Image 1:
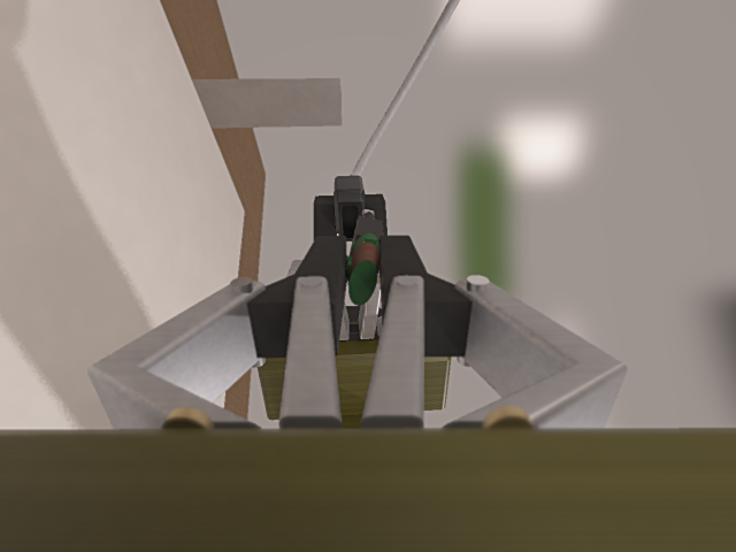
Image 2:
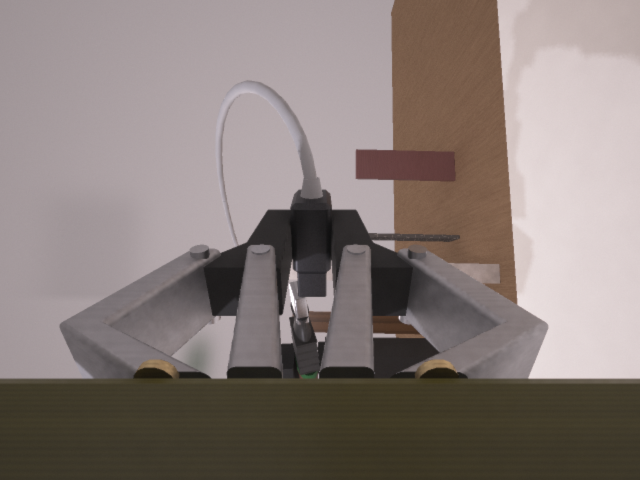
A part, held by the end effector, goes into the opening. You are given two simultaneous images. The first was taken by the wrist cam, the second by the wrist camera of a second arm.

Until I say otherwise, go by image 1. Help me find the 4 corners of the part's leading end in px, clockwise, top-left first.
(363, 208), (374, 211), (367, 238), (356, 235)

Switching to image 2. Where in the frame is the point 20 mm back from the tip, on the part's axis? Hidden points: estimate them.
(302, 328)

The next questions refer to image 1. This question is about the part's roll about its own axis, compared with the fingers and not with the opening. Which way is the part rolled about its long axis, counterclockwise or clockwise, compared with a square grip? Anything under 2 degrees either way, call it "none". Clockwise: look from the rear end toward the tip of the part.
Clockwise

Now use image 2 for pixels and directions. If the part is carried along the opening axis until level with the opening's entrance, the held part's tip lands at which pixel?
(297, 284)

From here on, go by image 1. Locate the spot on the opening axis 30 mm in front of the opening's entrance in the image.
(352, 254)

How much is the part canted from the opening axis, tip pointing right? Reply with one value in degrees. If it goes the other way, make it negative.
4

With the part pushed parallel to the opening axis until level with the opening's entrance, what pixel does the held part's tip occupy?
(365, 222)

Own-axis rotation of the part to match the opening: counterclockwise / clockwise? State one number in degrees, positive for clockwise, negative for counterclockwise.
-14

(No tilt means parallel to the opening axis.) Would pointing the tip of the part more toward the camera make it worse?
No

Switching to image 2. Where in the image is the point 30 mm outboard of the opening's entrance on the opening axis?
(313, 345)

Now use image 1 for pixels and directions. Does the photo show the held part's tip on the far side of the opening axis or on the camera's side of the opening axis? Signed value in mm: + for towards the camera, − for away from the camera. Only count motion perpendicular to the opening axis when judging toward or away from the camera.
-0.7

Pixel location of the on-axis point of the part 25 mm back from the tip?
(364, 246)

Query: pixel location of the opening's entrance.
(350, 222)

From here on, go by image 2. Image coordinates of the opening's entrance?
(312, 284)

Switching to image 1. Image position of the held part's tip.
(365, 223)

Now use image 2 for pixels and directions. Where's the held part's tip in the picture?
(297, 289)

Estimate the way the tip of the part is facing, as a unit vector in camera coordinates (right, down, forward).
[-0.07, -0.89, -0.45]

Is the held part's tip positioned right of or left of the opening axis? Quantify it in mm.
Left, 6.0 mm

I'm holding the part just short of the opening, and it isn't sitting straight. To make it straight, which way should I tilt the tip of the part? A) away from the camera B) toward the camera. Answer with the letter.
A

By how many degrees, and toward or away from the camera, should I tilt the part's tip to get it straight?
3 degrees, away from the camera.
